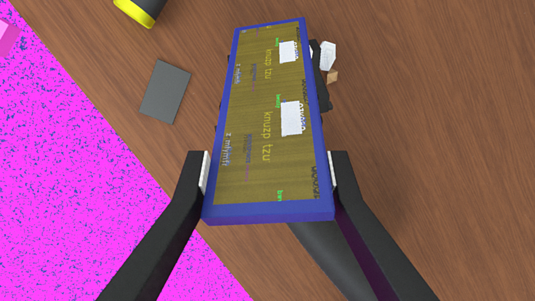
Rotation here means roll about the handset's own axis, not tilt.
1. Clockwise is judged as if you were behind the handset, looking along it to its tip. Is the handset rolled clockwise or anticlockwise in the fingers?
Anticlockwise

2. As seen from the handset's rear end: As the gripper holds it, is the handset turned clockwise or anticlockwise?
Anticlockwise

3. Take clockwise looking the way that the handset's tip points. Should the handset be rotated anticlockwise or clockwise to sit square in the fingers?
Clockwise

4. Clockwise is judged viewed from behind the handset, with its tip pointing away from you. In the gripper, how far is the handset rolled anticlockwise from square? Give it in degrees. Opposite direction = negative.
10
